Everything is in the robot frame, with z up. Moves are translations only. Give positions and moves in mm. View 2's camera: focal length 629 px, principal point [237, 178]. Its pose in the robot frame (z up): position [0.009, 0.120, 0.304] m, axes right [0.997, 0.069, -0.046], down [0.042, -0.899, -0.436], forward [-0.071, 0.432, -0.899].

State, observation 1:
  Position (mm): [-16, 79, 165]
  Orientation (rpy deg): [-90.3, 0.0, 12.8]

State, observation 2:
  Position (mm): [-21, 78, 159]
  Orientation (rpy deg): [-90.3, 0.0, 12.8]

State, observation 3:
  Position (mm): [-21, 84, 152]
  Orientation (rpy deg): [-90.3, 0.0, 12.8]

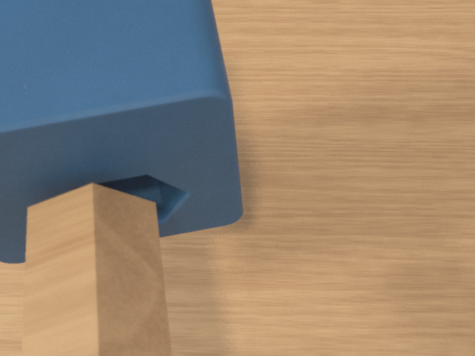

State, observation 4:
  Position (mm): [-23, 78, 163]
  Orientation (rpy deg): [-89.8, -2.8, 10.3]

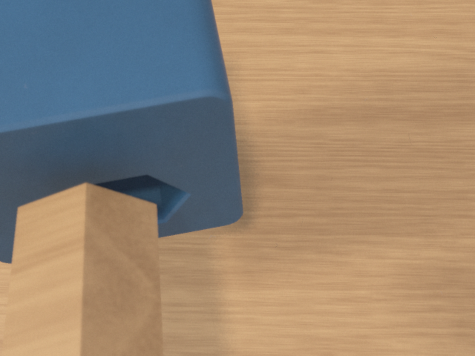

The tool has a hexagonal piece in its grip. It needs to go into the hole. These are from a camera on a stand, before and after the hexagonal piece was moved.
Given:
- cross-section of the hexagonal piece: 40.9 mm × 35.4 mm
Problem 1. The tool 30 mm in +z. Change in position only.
[0, 0, 30]
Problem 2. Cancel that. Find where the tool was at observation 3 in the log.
[-21, 84, 152]
